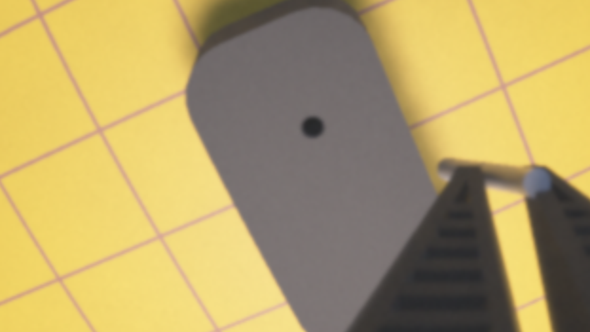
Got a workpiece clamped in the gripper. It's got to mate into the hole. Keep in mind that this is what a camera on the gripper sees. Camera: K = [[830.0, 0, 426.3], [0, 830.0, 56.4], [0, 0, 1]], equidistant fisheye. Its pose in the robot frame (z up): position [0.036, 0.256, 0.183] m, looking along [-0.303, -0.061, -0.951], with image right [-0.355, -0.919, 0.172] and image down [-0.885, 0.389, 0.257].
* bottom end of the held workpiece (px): (447, 168)
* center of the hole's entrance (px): (312, 127)
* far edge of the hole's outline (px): (315, 136)
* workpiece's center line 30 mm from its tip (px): (516, 179)
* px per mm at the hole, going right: 4.7
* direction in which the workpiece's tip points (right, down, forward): [-0.31, 0.07, 0.95]
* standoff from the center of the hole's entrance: 31.5 mm
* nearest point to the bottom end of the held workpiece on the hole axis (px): (320, 187)
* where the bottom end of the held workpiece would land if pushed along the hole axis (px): (419, 112)

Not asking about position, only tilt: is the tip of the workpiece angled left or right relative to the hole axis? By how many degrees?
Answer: left, 13 degrees

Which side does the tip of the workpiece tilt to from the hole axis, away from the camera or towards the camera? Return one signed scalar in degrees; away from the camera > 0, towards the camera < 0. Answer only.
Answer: 16

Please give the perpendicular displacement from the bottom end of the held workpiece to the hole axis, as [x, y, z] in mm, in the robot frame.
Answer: [6.3, 22.1, 0.0]

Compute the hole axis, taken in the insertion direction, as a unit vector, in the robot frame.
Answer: [0.00, 0.00, -1.00]
